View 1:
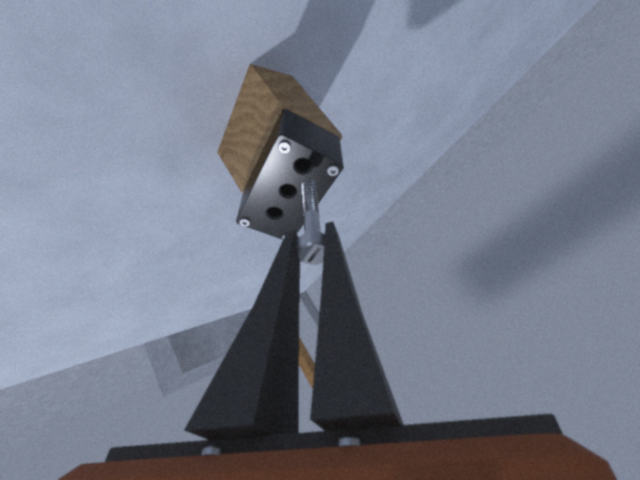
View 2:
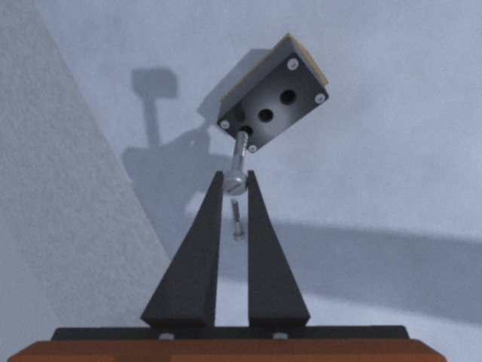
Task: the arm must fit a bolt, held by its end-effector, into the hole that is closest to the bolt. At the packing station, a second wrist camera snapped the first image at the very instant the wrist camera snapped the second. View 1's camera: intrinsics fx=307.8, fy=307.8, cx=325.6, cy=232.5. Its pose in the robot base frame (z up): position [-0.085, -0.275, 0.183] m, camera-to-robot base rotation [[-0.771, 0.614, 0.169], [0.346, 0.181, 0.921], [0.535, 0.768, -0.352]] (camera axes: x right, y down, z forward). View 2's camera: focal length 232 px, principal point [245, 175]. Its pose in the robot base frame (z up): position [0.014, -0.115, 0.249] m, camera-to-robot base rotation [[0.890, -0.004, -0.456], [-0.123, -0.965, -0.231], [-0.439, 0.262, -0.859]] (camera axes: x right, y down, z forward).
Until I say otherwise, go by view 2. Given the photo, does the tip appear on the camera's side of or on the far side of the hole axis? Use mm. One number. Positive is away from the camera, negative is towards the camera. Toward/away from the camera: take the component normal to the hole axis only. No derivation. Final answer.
-4.7
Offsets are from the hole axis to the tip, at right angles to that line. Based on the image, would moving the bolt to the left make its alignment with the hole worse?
Yes
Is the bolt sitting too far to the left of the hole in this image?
Yes
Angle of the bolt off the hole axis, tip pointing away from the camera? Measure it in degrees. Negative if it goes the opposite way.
0
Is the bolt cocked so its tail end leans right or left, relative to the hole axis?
Left
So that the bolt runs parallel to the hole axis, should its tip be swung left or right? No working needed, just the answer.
Left
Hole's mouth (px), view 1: [303, 166]
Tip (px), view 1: [309, 184]
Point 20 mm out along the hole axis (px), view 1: [302, 187]
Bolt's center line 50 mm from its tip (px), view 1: [313, 250]
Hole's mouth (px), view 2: [245, 131]
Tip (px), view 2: [242, 135]
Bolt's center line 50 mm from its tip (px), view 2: [234, 184]
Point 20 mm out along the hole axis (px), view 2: [245, 147]
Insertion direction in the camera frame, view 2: [0.03, -0.70, 0.71]
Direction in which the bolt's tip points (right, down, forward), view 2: [0.08, -0.69, 0.72]
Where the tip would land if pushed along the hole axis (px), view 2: [242, 126]
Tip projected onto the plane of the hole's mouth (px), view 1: [309, 172]
